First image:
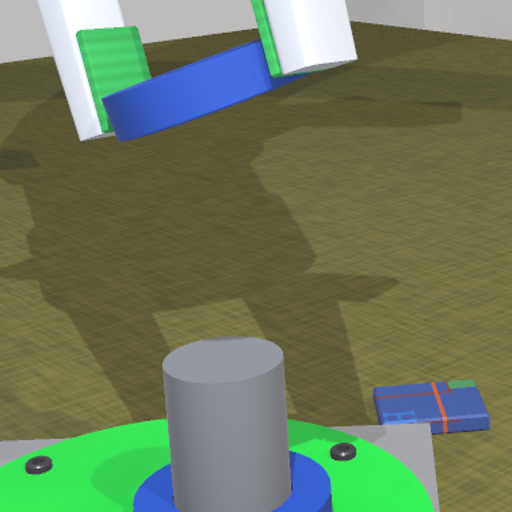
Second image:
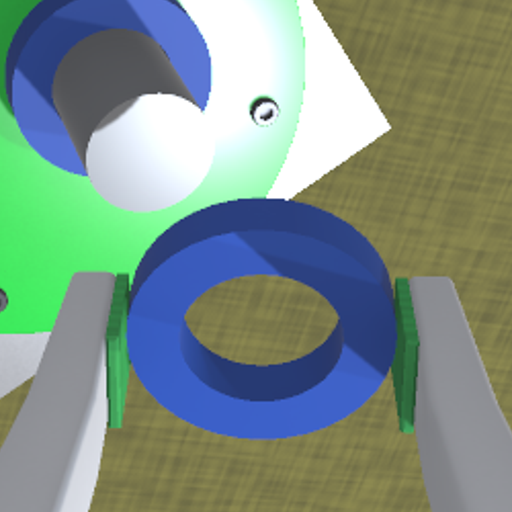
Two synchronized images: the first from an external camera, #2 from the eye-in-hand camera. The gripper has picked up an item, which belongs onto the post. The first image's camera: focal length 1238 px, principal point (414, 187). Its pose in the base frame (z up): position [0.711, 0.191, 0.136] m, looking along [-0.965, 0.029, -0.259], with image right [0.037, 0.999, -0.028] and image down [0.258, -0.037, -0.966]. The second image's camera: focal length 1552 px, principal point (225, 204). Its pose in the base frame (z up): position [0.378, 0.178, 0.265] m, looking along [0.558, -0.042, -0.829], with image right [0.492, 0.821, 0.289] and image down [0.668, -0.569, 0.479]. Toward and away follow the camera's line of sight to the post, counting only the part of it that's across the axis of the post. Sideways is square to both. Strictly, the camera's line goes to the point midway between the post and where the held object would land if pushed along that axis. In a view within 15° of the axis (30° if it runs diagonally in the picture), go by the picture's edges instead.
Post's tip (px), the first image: (223, 358)
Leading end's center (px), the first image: (221, 103)
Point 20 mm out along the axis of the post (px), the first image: (215, 251)
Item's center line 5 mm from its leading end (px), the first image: (210, 74)
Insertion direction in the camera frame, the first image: [0.03, 0.97, 0.26]
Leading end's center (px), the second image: (261, 304)
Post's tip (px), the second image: (151, 153)
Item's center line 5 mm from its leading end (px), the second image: (261, 327)
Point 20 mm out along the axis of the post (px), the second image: (184, 214)
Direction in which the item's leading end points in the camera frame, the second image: [0.02, -0.57, 0.82]
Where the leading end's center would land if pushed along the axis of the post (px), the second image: (172, 151)
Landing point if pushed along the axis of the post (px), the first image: (239, 362)
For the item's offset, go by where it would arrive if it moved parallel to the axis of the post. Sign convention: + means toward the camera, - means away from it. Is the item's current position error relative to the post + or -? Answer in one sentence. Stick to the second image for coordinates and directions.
The error is -.
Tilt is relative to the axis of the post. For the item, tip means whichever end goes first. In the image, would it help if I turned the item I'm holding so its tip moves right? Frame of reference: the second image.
No
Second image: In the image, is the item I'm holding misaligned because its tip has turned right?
Yes
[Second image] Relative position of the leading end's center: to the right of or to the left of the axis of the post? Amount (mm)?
3.2 mm right
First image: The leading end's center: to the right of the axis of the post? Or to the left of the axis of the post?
Right
